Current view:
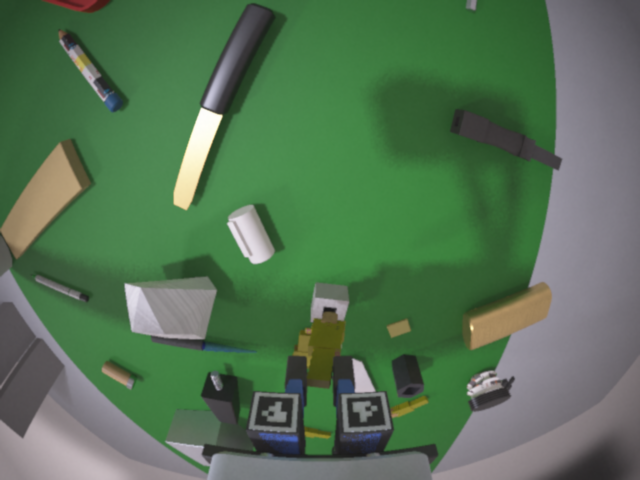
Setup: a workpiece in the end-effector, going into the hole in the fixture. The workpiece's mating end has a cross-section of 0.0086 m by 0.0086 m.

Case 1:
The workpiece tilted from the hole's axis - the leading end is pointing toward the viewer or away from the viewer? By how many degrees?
away, 6°
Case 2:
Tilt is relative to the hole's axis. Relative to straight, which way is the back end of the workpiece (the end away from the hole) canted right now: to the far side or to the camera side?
Camera side
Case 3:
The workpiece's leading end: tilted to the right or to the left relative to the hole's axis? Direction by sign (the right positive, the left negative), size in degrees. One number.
8
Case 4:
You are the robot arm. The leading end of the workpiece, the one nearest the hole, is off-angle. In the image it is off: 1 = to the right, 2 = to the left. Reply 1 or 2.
1
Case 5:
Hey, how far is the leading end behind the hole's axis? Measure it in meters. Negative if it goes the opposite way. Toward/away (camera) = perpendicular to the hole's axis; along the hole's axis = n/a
-0.0148
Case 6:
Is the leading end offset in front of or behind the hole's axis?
in front
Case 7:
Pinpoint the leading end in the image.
(331, 315)
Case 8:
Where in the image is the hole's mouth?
(329, 312)
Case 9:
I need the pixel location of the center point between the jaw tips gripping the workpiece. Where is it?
(319, 367)
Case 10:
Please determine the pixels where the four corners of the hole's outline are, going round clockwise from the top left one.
(323, 306), (337, 307), (334, 317), (321, 316)
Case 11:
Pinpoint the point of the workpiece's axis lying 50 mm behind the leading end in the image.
(318, 380)
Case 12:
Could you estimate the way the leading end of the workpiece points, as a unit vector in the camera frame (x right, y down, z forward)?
[0.14, -0.38, 0.92]
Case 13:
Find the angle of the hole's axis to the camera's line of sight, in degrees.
43°
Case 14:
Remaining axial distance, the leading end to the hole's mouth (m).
0.0187 m
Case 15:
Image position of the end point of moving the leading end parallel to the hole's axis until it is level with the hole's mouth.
(330, 295)
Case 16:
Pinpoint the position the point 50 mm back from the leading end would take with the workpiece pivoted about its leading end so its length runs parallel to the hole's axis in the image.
(333, 387)
